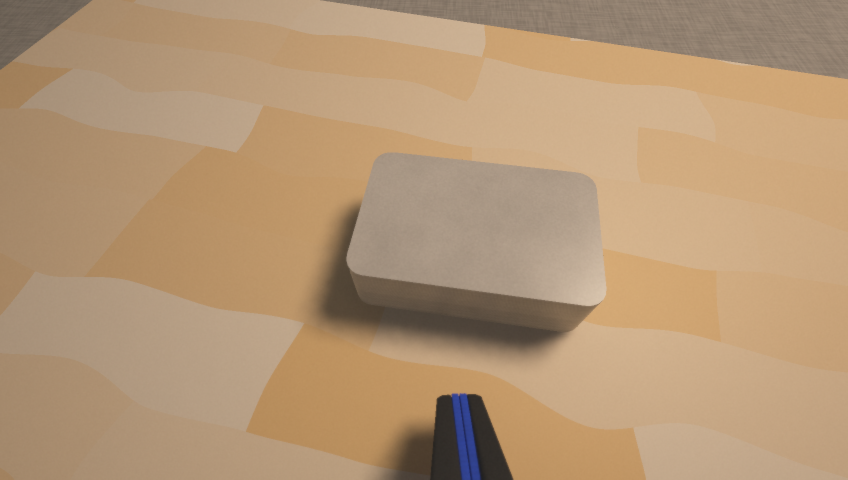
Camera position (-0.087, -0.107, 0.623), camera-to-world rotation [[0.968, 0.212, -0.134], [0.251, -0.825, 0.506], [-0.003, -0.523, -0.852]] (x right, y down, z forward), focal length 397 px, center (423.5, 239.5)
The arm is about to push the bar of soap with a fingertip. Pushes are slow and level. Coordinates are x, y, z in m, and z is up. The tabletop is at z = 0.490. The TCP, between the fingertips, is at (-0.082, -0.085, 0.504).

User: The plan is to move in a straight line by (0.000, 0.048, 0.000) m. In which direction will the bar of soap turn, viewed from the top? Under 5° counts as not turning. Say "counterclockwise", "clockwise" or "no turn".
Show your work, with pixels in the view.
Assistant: The push goes from (458, 402) to (488, 259).
In the view, it goes mostly up.
The center of mass is at (474, 238).
The push's line passes right of the center of mass.
Pushing up, right of the center of mass, turns it counterclockwise.
Answer: counterclockwise

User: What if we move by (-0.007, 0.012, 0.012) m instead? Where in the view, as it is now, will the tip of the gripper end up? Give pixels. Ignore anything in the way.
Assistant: (445, 342)

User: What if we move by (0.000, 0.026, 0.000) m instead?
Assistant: (475, 315)

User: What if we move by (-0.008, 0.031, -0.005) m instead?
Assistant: (454, 304)

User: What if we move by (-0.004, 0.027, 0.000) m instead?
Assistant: (463, 310)

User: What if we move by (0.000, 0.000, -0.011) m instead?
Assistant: (456, 408)

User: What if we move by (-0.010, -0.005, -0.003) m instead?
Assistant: (421, 412)
